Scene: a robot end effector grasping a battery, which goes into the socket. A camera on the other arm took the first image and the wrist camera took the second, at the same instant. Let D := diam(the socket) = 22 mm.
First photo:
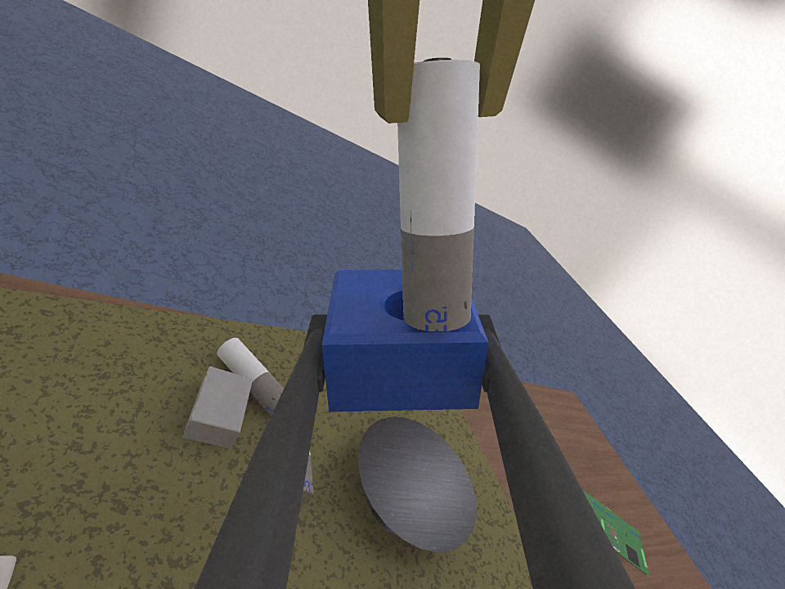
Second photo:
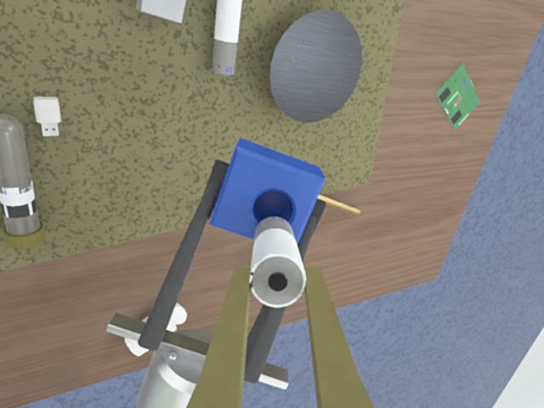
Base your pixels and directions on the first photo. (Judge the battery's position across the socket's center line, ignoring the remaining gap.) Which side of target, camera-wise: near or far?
Near.
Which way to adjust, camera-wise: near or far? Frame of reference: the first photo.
Far.
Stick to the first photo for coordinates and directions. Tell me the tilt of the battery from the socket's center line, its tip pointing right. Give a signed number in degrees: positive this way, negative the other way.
3
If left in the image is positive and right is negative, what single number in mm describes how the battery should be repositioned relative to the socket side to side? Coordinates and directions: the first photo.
+6.9 mm
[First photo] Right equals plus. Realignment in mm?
-6.9 mm
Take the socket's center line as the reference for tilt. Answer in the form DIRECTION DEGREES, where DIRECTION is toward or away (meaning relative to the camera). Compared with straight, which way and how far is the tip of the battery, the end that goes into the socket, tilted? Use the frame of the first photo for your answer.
toward 8
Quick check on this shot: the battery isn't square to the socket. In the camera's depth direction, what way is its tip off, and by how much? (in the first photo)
Toward the camera, 8°
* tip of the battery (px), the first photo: (436, 317)
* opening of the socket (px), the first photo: (416, 300)
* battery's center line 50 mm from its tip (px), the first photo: (437, 149)
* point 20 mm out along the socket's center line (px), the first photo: (418, 247)
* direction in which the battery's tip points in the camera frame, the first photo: [0.04, 0.93, 0.38]
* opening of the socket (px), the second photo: (272, 210)
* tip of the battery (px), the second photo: (273, 235)
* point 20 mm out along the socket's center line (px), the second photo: (272, 224)
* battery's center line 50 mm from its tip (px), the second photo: (276, 264)
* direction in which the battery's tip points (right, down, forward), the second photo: [-0.02, -0.16, 0.99]
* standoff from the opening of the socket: 1.6 mm
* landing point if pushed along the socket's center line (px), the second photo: (273, 234)
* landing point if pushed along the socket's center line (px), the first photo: (436, 321)
